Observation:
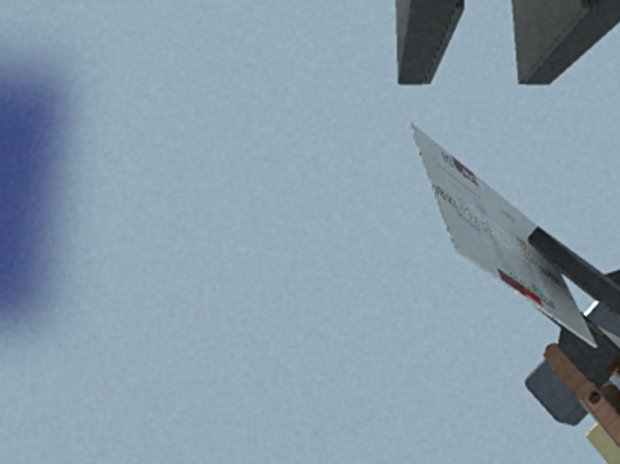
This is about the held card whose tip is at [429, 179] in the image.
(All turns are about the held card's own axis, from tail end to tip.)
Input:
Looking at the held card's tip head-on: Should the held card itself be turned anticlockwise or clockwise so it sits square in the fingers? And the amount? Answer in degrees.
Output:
19 deg anticlockwise

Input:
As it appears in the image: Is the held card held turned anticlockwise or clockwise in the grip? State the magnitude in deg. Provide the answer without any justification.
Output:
19 deg clockwise

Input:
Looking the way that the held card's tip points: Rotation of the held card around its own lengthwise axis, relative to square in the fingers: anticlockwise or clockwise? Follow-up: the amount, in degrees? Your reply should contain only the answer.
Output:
19 deg anticlockwise
